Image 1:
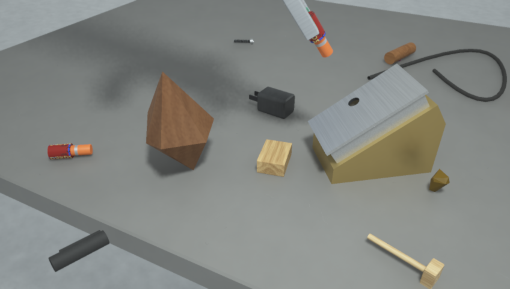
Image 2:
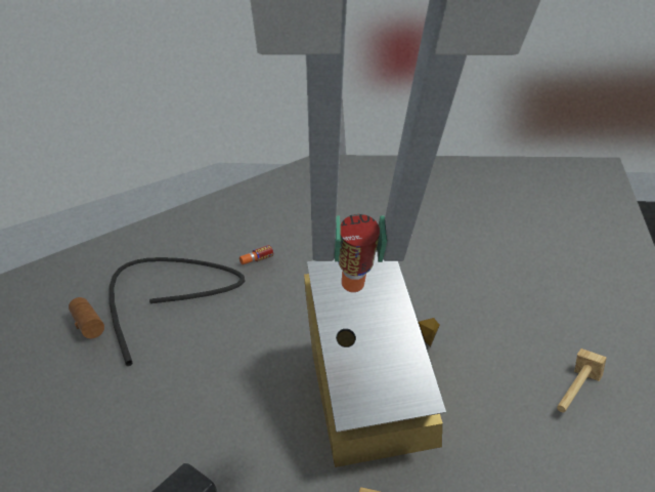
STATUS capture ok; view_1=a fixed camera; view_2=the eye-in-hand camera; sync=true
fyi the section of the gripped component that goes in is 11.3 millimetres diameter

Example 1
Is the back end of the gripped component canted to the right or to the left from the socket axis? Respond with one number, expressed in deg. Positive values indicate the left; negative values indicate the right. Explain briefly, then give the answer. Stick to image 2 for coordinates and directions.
Tip at [352, 282]
30 mm back along its center line: [357, 247]
If it were straight, that would be at [357, 247]
The difference has a component of 0.1 px to the left
At about 2.37 px/mm, that's 0.1 / 2.37 = 0.0 mm
Its back end leans asin(0.0 / 30) = 0° that way
Final answer: 0
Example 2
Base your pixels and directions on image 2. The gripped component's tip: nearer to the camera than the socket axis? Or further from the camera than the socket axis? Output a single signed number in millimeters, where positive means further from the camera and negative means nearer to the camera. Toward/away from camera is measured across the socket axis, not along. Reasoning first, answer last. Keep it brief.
Image 2: tip at [352, 282], socket at [345, 337]
Image 1: tip at [327, 53], socket at [353, 101]
Let g be the gap along the axis, d the offset away from image 2's camera, and s the offset to the right in image 2
s ≈ -0.2 mm
In image 2 it looks 26.2 mm out along the axis: 0.38 g + 0.92 d = 26.2
In image 1 it looks 51.6 mm out along the axis: 0.8 g - 0.14 d - 0.58 s = 51.6
Solving: g = 64.7 mm, d = 1.8 mm
Final answer: +1.8
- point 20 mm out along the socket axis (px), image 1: [345, 88]
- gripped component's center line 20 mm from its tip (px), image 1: [317, 37]
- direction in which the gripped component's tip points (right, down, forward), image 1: [0.54, 0.63, 0.55]
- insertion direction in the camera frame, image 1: [0.54, 0.63, 0.56]
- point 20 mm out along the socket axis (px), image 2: [347, 324]
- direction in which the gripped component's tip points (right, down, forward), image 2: [0.00, 0.57, 0.82]
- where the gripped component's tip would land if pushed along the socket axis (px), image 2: [346, 335]
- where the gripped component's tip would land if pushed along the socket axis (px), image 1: [355, 101]
